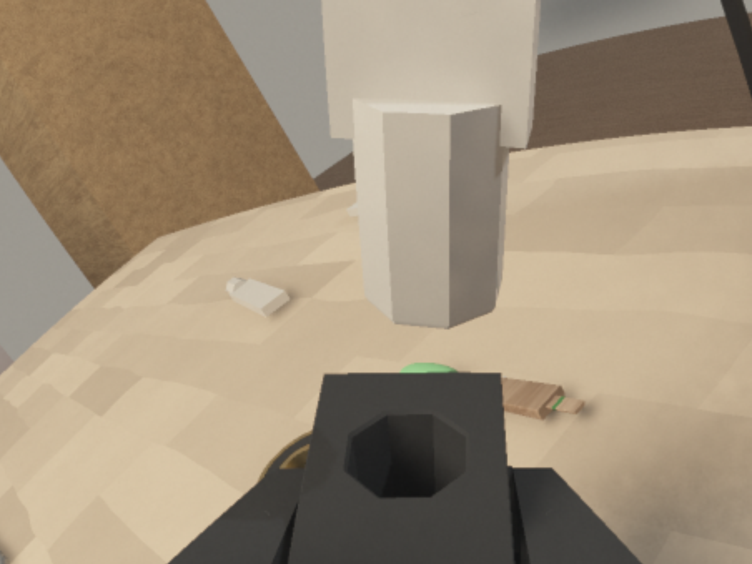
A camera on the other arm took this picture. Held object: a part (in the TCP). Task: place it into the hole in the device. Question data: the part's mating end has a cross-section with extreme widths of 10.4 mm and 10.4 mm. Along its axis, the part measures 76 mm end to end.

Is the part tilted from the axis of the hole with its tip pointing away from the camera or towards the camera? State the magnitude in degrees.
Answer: 0°
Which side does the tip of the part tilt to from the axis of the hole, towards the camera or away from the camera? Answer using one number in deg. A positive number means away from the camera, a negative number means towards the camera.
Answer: 0
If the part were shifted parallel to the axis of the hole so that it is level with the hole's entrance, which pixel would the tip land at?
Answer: (437, 468)
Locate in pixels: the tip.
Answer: (434, 292)
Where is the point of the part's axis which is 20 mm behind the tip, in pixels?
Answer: (433, 48)
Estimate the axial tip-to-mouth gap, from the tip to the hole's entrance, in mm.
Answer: 20.6 mm
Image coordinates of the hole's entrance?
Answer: (407, 451)
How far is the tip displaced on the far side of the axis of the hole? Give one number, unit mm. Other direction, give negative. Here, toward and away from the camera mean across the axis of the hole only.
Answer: -2.6
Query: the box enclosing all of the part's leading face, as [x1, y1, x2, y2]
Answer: [370, 261, 497, 328]
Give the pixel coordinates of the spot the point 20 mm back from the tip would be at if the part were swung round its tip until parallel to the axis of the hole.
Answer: (433, 48)
